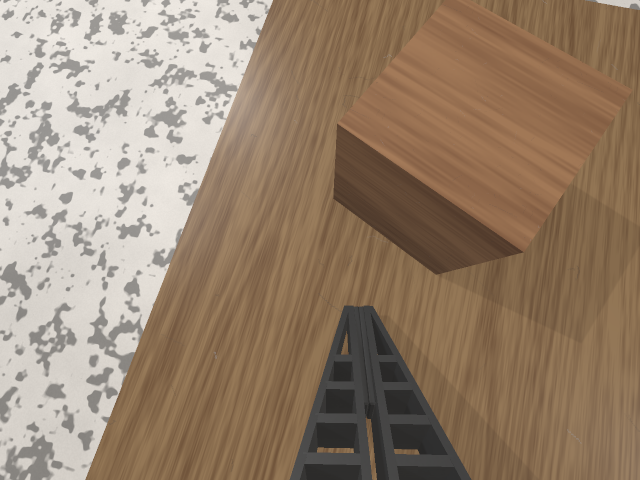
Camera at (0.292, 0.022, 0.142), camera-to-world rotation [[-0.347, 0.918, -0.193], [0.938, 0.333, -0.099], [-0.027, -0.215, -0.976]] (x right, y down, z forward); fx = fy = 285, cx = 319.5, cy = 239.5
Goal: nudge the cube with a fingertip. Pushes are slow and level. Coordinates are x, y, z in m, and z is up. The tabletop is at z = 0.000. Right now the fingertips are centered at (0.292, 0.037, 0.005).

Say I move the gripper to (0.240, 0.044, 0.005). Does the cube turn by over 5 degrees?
No

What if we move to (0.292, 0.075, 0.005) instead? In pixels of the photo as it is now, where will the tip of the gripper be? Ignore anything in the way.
(437, 344)

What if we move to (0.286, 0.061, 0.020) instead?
(422, 323)

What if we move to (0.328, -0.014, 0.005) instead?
(226, 351)
